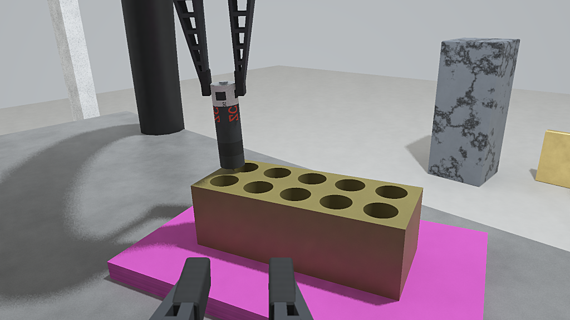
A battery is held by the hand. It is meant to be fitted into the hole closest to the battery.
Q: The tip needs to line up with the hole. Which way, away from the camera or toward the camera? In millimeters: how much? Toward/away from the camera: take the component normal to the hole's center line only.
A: Hard to tell from this view: probably between 5 mm toward and 6 mm away. A closer look or another angle would help.

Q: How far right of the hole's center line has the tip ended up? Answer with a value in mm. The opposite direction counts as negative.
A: -11

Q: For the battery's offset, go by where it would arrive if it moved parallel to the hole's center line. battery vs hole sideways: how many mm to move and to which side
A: 11 mm, right

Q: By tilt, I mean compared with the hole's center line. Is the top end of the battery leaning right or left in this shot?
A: Left.

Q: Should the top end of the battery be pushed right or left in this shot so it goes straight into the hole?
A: Right.

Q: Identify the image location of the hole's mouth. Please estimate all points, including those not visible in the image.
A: (245, 167)

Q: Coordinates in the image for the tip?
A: (232, 164)

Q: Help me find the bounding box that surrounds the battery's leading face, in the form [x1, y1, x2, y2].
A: [220, 160, 244, 169]

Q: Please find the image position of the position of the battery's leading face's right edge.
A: (245, 163)

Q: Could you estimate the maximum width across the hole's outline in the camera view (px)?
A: 27

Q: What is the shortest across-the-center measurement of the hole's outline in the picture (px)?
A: 10

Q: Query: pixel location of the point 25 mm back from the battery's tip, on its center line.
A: (229, 137)

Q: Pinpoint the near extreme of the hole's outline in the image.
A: (245, 172)

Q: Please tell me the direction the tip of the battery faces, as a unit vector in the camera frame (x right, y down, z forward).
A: [0.06, 0.93, 0.35]

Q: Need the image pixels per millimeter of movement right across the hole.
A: 1.2

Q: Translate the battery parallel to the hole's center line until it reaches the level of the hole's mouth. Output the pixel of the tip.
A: (233, 169)
